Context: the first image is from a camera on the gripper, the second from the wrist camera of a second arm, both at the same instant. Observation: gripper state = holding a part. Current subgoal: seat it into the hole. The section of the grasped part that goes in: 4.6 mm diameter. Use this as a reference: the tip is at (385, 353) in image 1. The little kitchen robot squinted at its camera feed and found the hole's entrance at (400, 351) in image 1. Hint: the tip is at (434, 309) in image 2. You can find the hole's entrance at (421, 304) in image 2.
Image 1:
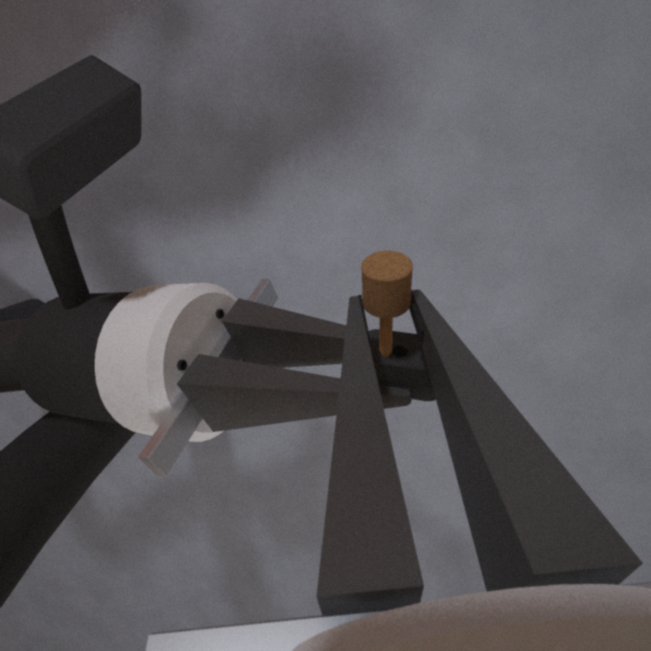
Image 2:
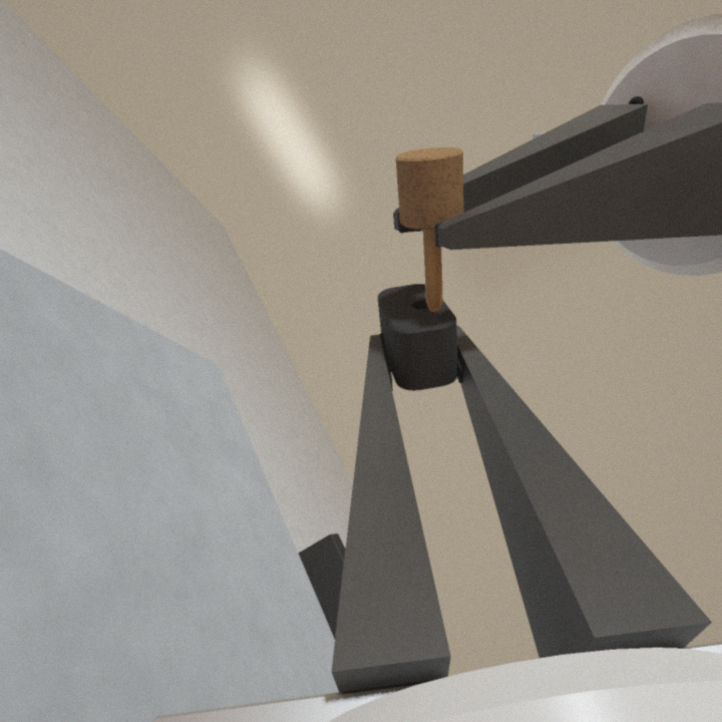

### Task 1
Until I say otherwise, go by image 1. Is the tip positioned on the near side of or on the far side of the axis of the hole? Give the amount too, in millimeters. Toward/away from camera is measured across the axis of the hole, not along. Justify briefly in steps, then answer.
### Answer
Image 1: tip at (385, 353), hole at (400, 351)
Image 2: tip at (434, 309), hole at (421, 304)
Let g be the gap along the axis, d the offset away from image 1's camera, and s the offset to the right in image 1
s ≈ -5.2 mm
In image 1 it looks -1.2 mm out along the axis: 0.69 g + 0.73 d + 0.02 s = -1.2
In image 2 it looks -1.6 mm out along the axis: 0.91 g - 0.15 d + 0.38 s = -1.6
Solving: g = 0.1 mm, d = -1.6 mm
Answer: 1.6 mm to the near side
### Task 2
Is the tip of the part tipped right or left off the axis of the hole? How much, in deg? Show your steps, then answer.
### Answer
Tip at (385, 353)
30 mm back along its center line: (386, 290)
If it were straight, that would be at (386, 290)
The difference has a component of 0.0 px left
At about 3.14 px/mm, that's 0.0 / 3.14 = 0.0 mm
Its tail end leans asin(0.0 / 30) = 0° that way
Answer: 0°
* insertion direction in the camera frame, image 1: [0.08, 0.73, 0.68]
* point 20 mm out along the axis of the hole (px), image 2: (418, 234)
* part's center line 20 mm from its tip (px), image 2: (432, 237)
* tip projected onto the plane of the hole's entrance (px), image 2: (434, 310)
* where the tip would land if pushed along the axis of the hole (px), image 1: (385, 354)
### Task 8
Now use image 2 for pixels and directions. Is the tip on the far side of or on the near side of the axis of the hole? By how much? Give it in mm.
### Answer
4.2 mm to the near side
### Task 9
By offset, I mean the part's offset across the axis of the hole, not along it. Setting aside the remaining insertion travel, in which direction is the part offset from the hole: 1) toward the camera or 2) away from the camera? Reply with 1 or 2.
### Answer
1
